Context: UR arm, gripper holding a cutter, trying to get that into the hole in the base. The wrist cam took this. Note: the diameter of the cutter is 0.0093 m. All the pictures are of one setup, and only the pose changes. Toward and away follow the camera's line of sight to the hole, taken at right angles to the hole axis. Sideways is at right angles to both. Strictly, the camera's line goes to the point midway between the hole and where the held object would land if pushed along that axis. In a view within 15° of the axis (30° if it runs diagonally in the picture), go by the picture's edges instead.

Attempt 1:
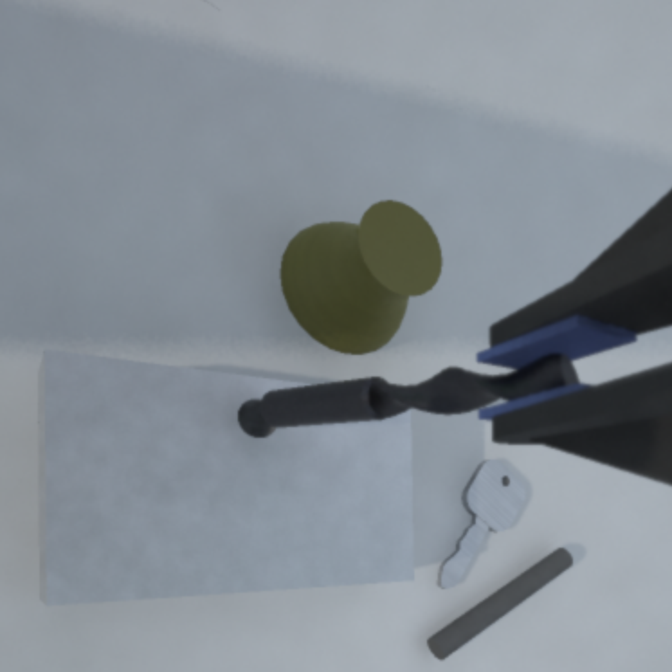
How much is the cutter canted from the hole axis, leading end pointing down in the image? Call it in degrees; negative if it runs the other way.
-11

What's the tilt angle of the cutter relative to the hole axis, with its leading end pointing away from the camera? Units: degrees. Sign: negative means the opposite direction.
-11
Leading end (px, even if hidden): [274, 409]
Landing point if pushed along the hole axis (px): [266, 413]

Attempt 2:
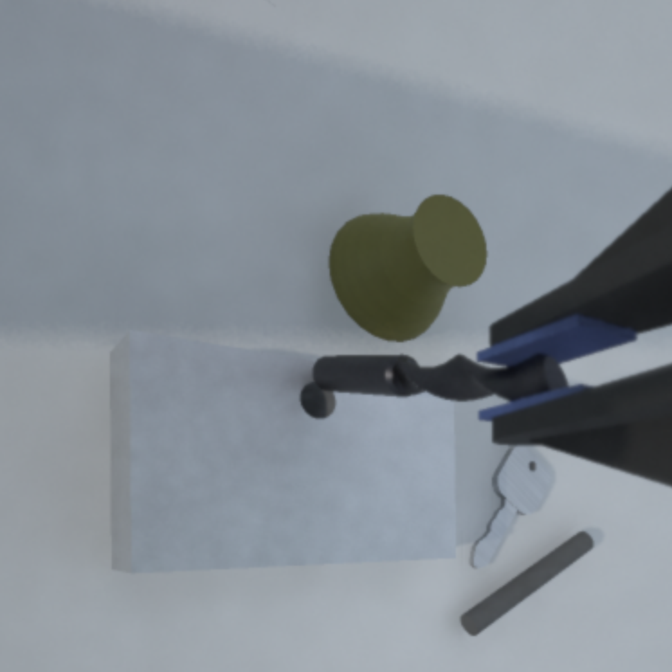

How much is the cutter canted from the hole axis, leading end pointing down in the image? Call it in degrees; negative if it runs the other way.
-11
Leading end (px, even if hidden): [327, 373]
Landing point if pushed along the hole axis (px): [322, 376]

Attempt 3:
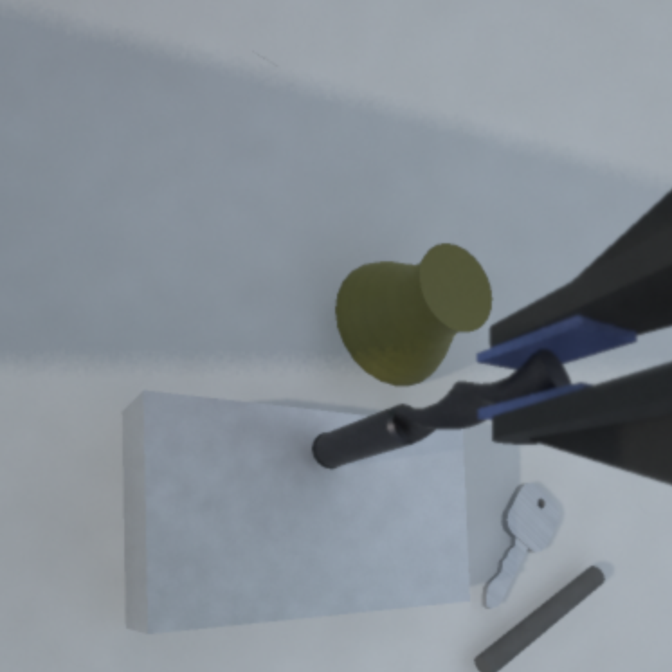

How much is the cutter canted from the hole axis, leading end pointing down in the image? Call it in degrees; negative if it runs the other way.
0

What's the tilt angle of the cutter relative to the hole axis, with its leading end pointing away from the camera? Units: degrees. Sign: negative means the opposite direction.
0
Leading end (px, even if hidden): [331, 450]
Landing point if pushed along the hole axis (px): [330, 450]

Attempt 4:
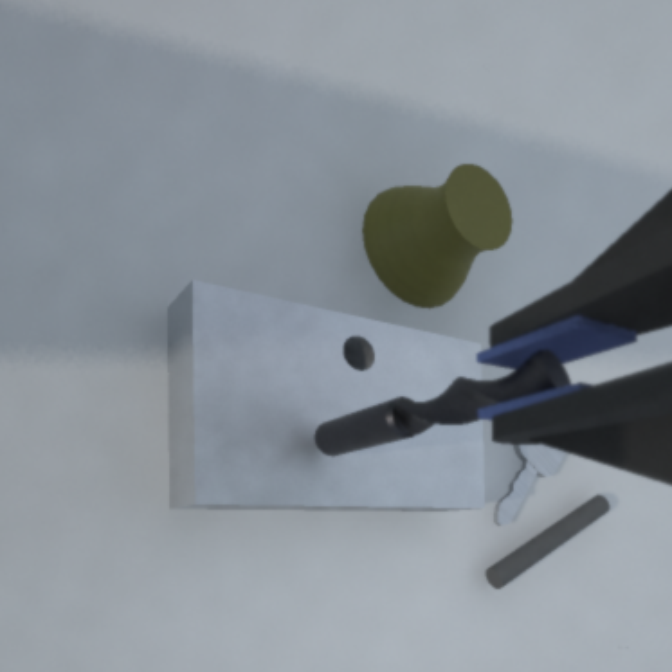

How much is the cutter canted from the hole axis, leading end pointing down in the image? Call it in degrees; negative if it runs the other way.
0

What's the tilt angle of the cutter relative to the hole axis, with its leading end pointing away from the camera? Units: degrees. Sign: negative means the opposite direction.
0
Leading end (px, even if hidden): [329, 439]
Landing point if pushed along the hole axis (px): [321, 441]

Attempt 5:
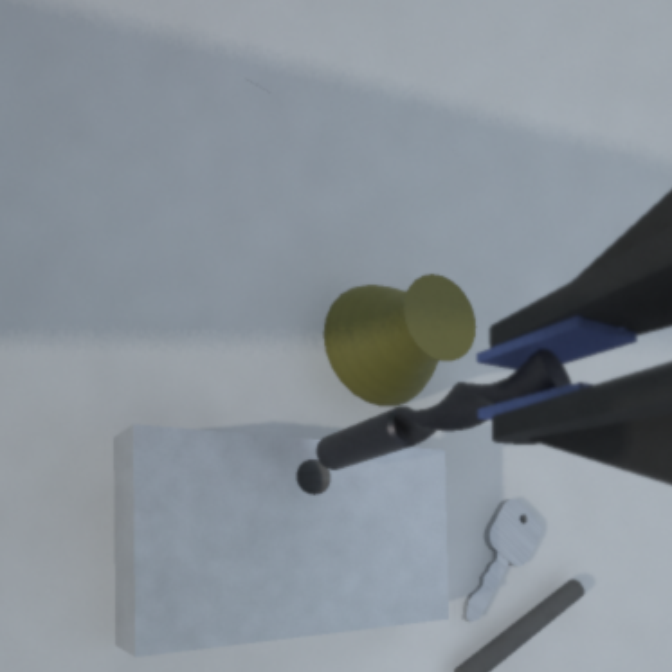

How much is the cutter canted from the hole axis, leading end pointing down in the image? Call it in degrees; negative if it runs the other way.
3
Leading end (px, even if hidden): [331, 453]
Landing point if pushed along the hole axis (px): [315, 457]

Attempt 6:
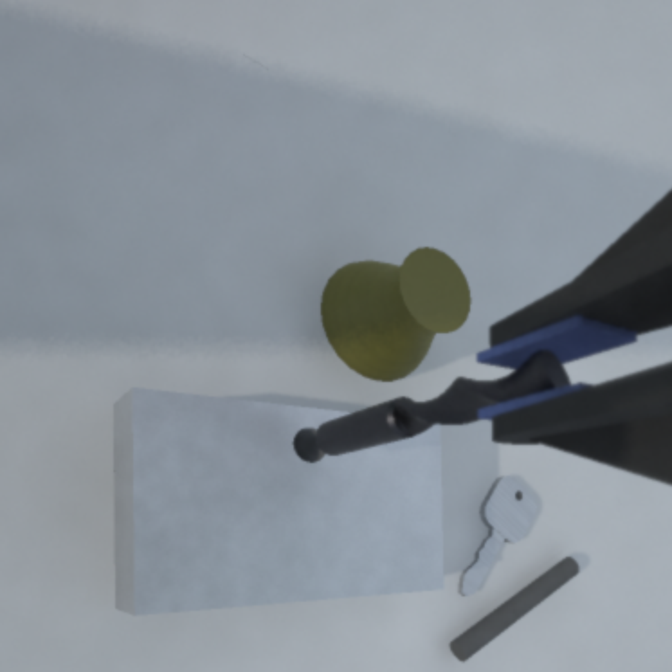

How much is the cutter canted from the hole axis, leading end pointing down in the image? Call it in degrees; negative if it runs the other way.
0

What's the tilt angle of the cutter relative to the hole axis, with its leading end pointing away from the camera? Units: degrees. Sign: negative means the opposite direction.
0
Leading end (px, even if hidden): [330, 439]
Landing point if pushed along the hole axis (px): [310, 445]

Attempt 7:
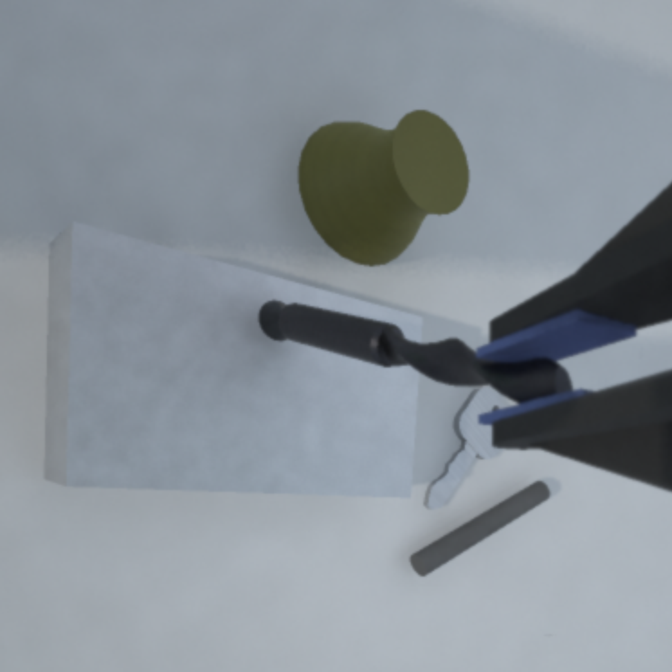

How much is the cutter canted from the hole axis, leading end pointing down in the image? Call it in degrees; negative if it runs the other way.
-13

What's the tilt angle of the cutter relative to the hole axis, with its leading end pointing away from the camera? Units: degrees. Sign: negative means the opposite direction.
-1
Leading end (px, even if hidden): [294, 322]
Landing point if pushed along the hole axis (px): [284, 324]

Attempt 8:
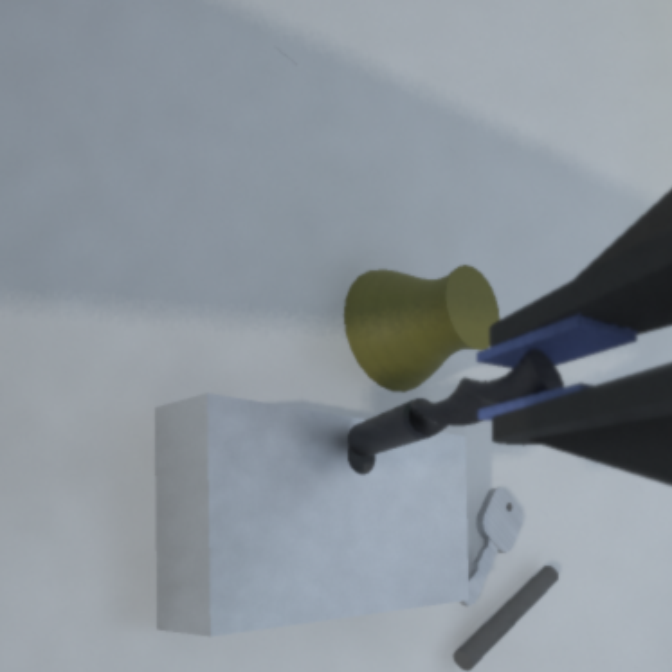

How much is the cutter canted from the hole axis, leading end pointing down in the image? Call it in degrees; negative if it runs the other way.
4

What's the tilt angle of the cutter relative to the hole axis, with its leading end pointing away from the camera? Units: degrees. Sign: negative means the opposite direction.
20
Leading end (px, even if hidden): [362, 440]
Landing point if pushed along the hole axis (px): [359, 440]
